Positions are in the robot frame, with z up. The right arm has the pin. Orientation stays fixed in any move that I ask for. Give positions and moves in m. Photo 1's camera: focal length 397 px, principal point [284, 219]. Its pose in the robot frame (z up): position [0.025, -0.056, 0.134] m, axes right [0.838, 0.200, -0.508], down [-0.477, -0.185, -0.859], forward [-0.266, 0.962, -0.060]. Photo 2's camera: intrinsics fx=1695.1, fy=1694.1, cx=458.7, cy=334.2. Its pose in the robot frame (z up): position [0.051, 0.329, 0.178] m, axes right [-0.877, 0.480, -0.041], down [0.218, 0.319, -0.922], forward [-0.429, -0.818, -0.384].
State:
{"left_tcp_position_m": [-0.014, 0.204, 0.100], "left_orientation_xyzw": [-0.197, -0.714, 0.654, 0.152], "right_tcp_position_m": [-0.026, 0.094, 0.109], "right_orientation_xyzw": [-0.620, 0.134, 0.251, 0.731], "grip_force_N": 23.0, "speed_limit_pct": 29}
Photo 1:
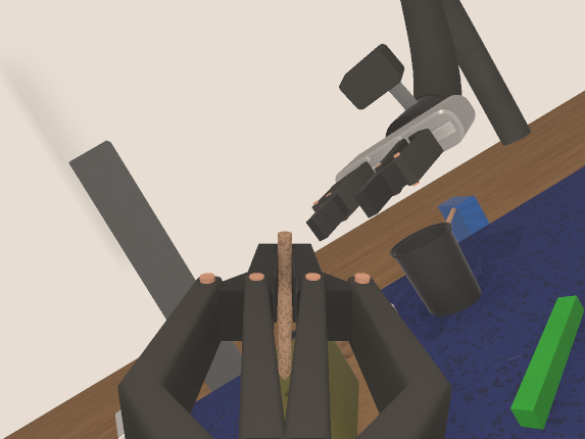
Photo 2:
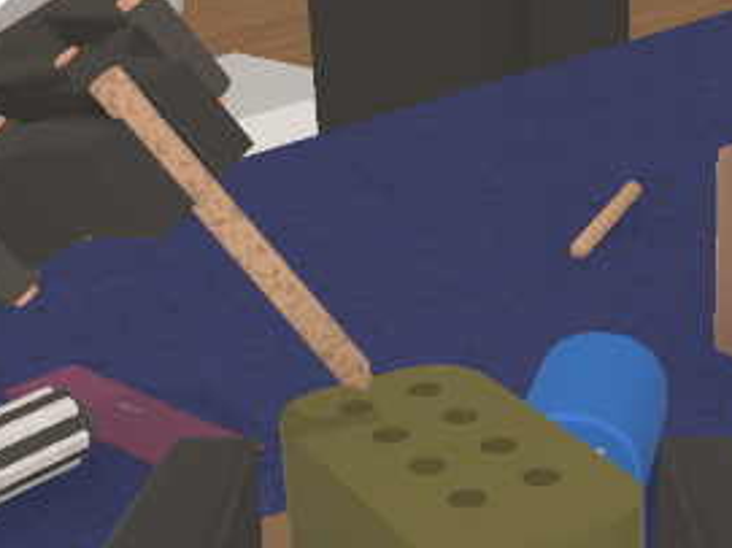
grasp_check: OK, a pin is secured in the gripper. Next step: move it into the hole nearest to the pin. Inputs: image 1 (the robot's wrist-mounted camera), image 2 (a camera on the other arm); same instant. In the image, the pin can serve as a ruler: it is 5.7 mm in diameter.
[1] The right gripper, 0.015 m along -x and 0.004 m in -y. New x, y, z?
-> [-0.041, 0.090, 0.109]

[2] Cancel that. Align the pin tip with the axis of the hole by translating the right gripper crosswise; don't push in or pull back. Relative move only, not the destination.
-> [0.001, -0.003, 0.000]
